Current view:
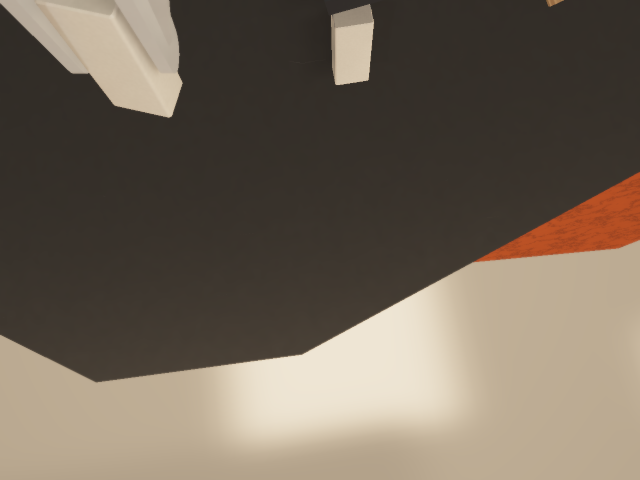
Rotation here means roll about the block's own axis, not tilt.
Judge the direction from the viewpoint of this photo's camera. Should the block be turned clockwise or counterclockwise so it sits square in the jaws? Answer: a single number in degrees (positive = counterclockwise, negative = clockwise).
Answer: 13
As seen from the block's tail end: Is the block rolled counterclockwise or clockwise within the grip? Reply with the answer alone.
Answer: clockwise
